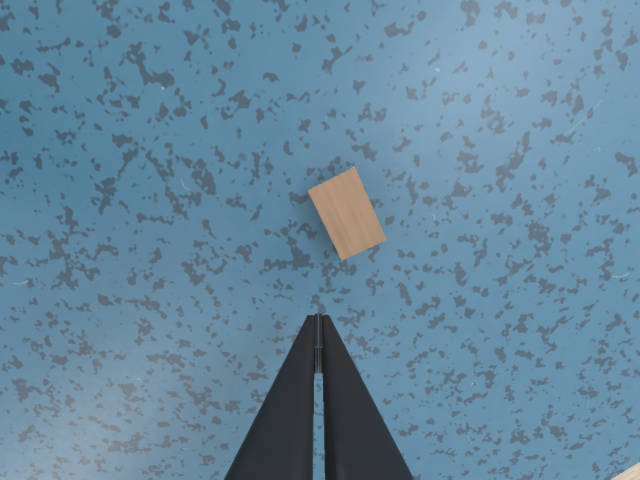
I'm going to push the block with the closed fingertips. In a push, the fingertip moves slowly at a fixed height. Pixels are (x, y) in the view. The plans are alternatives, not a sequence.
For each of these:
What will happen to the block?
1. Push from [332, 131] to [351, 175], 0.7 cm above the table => It slides, and turns clockwise by about 15° (seen from above).
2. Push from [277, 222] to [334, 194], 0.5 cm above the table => It slides, and turns clockwise by about 35° (seen from above).
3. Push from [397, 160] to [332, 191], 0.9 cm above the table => It slides, and turns counterclockwise by about 45° (seen from above).
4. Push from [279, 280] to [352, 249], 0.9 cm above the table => It slides, and turns counterclockwise by about 30° (seen from above).
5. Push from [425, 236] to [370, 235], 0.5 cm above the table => It slides, and turns clockwise by about 20° (seen from above).
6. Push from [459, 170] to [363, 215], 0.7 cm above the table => It slides, and turns clockwise by about 25° (seen from above).
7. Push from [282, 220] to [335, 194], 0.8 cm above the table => It slides, and turns clockwise by about 35° (seen from above).
